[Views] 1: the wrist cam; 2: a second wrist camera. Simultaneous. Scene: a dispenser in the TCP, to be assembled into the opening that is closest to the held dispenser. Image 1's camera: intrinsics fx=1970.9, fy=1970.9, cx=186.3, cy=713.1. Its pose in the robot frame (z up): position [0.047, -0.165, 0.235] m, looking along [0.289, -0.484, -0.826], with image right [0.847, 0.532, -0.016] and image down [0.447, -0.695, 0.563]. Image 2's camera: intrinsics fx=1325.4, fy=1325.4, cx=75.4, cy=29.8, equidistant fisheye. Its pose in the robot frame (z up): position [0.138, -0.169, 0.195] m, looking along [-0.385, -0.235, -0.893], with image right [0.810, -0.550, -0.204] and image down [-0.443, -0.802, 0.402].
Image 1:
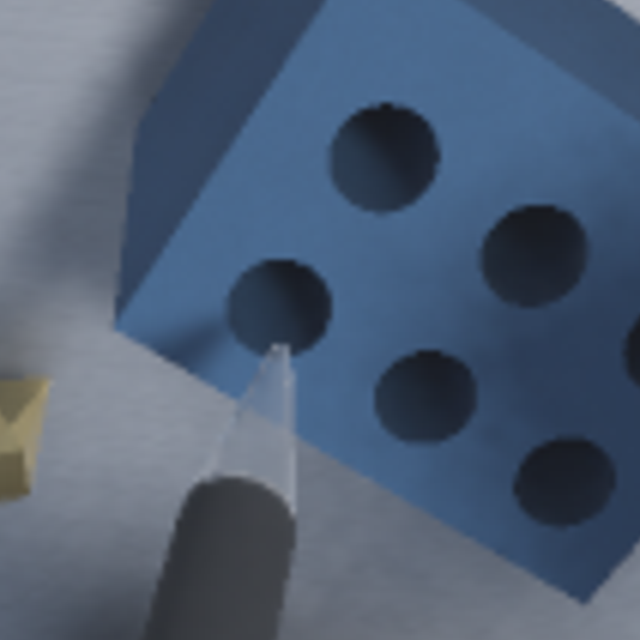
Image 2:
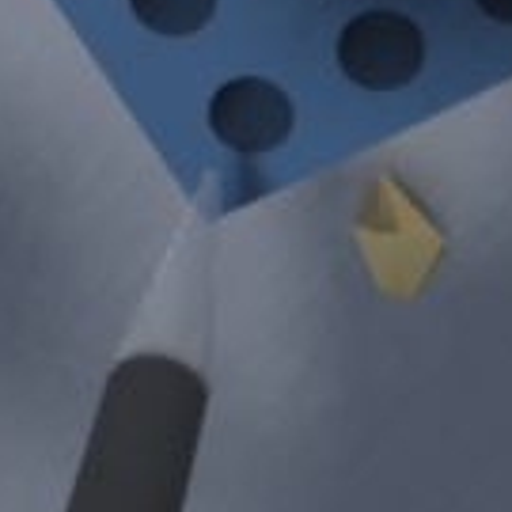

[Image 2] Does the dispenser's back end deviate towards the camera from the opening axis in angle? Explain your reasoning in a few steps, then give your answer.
If it were straight, the dispenser would be seen about 31° from end-on
It's seen about 38° from end-on
Its back end leans 38 - 31 = 7° away from the camera, so its tip points towards the camera
Answer: no
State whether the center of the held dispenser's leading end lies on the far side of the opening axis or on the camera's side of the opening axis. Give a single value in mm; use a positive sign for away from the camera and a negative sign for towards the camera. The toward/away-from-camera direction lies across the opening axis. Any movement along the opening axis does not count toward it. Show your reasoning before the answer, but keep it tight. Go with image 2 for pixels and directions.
Image 2: tip at [213, 176], opening at [250, 115]
Image 1: tip at [280, 352], opening at [279, 309]
Let g be the gap along the axis, d the offset away from image 2's camera, and s the offset to the right in image 2
s ≈ -2.6 mm
In image 2 it looks 7.0 mm out along the axis: 0.47 g + 0.88 d + 0.02 s = 7.0
In image 1 it looks -0.1 mm across the axis (right is positive): -0.98 d + 0.2 s = -0.1
Solving: g = 15.8 mm, d = -0.4 mm
Answer: -0.4
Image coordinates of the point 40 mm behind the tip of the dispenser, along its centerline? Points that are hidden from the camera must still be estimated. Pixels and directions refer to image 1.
[220, 593]
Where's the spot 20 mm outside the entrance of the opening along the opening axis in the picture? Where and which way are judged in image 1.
[284, 400]
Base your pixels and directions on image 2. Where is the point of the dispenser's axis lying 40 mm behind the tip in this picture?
[136, 467]
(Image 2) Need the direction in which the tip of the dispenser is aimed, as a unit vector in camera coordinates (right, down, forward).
[0.24, -0.51, 0.83]
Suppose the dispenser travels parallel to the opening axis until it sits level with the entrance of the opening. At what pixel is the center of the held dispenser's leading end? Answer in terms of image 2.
[229, 107]
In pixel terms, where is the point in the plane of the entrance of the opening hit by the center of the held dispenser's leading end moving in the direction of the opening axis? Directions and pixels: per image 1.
[276, 282]
